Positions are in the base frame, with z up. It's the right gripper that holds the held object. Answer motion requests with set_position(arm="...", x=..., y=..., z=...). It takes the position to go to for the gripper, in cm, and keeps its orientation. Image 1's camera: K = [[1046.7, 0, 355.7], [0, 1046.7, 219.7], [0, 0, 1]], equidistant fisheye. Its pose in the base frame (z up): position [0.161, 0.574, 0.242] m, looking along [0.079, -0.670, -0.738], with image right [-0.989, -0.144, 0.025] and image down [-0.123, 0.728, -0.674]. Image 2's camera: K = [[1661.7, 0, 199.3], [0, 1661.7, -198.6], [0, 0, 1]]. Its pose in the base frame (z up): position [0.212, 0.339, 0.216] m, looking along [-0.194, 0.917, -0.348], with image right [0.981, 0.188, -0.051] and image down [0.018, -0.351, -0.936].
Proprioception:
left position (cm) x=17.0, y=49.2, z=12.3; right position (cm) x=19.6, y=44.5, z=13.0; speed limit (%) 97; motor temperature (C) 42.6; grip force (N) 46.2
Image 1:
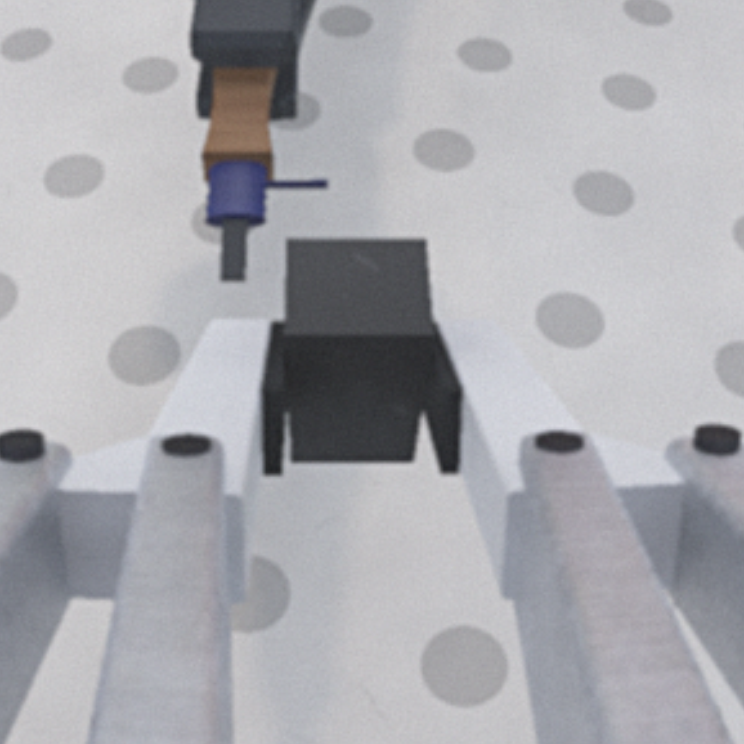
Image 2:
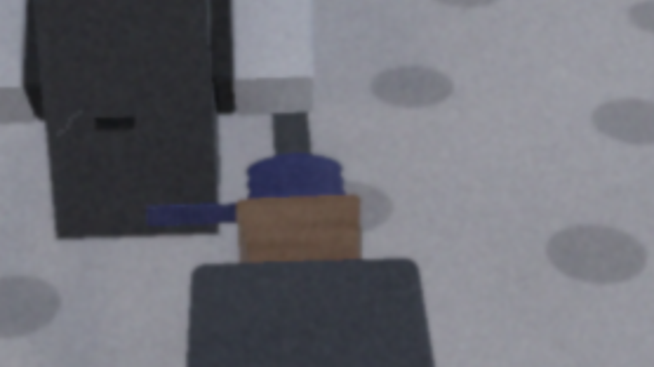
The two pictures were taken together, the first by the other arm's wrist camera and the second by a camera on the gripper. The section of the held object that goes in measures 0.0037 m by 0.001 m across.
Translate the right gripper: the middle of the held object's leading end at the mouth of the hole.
set_position(arm="right", x=17.7, y=44.6, z=12.7)

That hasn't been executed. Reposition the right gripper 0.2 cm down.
set_position(arm="right", x=19.6, y=44.5, z=12.8)
